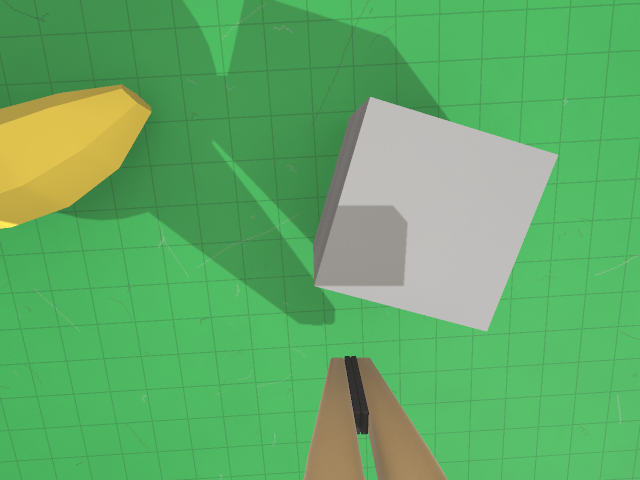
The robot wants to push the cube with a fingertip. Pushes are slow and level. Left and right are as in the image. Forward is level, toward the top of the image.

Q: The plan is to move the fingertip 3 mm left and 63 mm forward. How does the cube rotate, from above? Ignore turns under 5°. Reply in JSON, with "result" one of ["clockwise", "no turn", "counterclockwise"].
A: {"result": "clockwise"}
